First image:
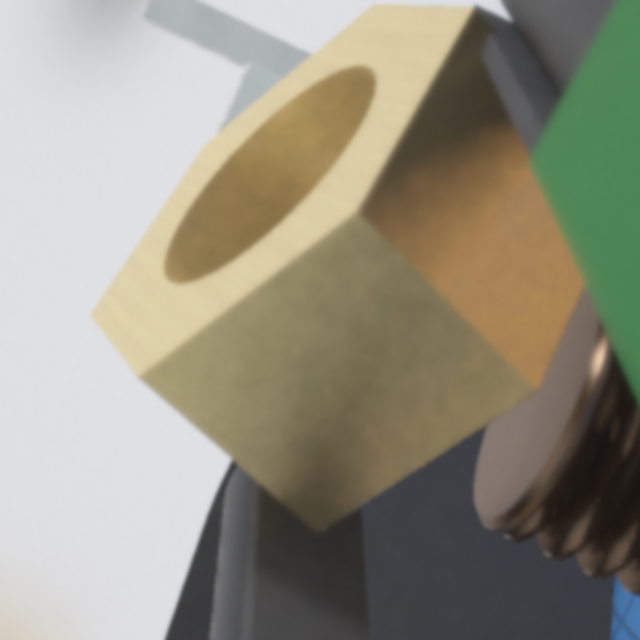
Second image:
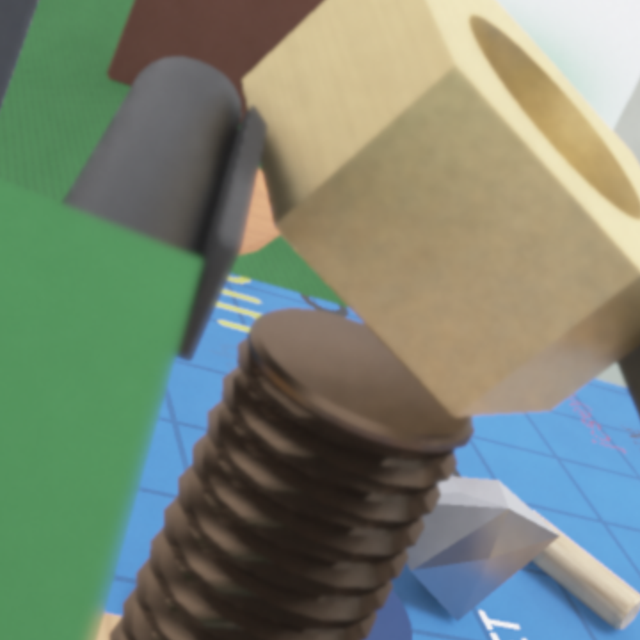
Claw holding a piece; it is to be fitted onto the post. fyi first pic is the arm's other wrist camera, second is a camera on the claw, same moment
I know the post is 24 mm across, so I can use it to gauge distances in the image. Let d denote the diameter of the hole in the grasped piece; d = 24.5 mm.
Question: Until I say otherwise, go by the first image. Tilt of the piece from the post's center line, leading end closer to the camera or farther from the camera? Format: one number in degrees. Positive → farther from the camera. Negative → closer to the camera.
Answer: 16
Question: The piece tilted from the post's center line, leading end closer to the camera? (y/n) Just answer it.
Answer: no
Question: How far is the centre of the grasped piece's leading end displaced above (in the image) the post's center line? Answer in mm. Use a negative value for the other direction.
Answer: 2
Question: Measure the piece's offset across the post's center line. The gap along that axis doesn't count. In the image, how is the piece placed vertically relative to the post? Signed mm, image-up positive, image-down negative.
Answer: +2 mm
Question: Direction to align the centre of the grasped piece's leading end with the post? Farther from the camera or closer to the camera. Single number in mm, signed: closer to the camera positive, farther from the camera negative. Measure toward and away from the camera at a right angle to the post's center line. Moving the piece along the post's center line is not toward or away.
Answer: 7
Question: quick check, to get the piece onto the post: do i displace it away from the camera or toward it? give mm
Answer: toward the camera, 7 mm
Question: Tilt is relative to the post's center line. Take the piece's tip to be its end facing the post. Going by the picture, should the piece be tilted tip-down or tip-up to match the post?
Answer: tip-up
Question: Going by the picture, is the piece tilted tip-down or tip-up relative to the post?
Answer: tip-down
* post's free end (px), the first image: (533,399)
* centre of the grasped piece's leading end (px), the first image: (425,326)
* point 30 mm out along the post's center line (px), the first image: (210,251)
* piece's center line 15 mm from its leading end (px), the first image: (310,215)
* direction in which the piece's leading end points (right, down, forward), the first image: [0.68, 0.64, 0.36]
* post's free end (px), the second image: (365,367)
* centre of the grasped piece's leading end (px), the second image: (397,251)
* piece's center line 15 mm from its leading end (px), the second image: (513,153)
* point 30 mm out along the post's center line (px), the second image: (503,80)
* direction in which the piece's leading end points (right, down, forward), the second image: [-0.71, 0.61, 0.34]
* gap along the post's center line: 10 mm
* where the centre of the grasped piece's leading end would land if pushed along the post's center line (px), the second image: (357,335)
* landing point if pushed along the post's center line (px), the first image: (522,371)
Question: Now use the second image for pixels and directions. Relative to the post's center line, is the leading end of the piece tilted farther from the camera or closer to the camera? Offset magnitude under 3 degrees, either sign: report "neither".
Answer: farther
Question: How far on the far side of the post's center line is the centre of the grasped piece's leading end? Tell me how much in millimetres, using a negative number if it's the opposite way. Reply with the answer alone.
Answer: 7
